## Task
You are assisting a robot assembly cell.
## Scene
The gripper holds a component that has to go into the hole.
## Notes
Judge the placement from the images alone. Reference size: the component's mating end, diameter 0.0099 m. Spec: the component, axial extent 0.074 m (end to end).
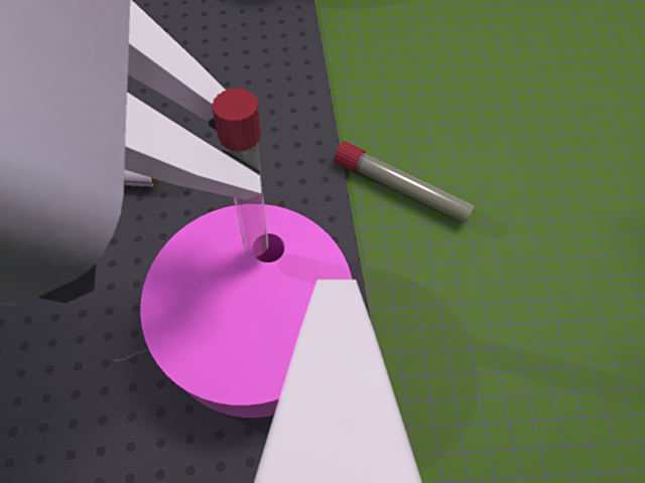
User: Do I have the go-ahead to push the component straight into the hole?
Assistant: No. Swing the component's rear end 2° left and 5° toward the camera, pivoting on its tip. Shift the component 4.8 mm right and 2.2 mm away from the camera. Then slide it straight in.
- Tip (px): (255, 246)
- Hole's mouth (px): (268, 247)
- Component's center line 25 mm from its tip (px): (250, 209)
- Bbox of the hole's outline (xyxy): [252, 233, 284, 262]
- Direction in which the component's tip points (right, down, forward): [-0.04, 0.53, 0.85]
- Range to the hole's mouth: 20.9 cm
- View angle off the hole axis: 26°
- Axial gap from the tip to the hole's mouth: 8.3 mm
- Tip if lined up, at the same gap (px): (267, 238)
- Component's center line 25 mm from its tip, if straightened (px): (248, 215)
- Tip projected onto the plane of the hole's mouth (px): (257, 255)
